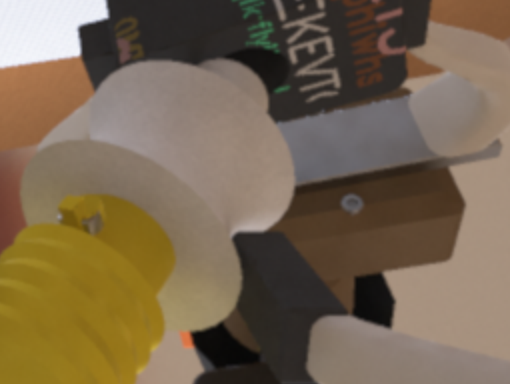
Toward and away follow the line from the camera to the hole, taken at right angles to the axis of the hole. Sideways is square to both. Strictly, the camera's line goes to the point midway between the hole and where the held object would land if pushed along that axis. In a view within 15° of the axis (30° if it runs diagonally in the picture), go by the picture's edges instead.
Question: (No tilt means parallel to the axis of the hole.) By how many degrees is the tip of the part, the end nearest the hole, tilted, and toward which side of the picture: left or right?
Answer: 28° to the right
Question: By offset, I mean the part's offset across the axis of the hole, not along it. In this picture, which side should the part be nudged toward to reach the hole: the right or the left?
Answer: It should be nudged toward the right.
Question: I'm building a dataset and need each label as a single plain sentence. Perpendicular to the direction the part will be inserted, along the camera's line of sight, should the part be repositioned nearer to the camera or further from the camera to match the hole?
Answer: It should be repositioned further from the camera.
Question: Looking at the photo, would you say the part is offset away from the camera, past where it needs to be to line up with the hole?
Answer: No
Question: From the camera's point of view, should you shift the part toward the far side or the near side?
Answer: The far side
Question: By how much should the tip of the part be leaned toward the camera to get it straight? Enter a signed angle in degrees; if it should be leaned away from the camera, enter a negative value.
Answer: 24°
